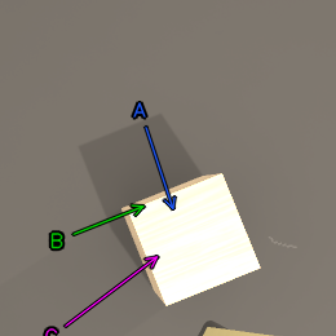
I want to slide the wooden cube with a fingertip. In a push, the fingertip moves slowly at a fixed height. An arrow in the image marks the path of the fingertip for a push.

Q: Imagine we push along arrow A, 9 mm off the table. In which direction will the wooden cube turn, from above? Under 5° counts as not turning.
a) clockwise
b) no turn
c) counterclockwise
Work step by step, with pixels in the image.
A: The push goes from (145, 127) to (172, 208).
In the image, it goes mostly down.
The center of mass is at (185, 236).
The push's line passes through the center of mass.
Pushing down, through the center of mass, slides it with almost no turn.
Answer: b
